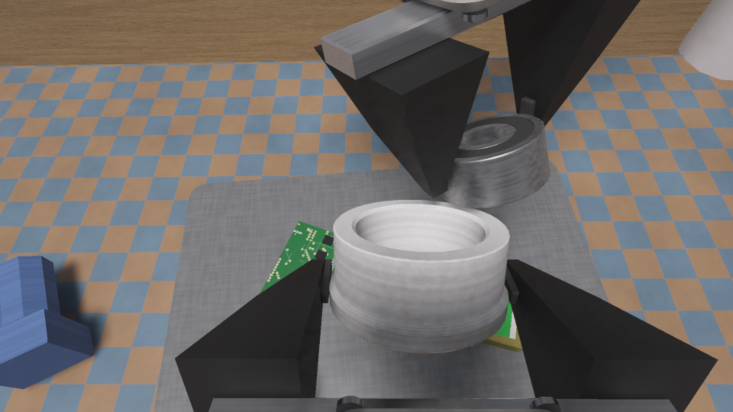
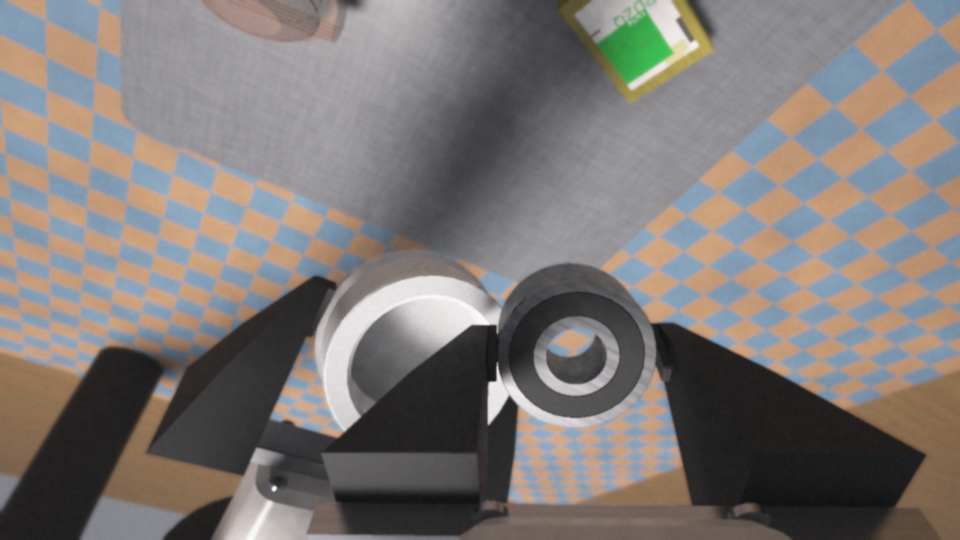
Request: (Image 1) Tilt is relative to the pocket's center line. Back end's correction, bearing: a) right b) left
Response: a
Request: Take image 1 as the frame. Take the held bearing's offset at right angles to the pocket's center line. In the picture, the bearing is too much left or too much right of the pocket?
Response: Too much right
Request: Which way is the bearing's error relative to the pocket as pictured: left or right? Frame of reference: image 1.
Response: Right
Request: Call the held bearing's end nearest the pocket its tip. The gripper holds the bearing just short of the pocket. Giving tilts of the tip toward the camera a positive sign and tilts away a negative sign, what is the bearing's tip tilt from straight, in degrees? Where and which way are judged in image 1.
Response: -14°
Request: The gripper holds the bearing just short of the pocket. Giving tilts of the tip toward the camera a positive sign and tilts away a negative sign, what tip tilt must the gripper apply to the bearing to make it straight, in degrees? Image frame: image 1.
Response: +14°
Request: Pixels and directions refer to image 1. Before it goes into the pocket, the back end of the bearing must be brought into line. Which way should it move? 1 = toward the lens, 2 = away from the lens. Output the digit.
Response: 2
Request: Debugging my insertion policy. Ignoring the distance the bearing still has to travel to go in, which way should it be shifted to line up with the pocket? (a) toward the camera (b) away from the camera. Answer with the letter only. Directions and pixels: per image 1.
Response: a
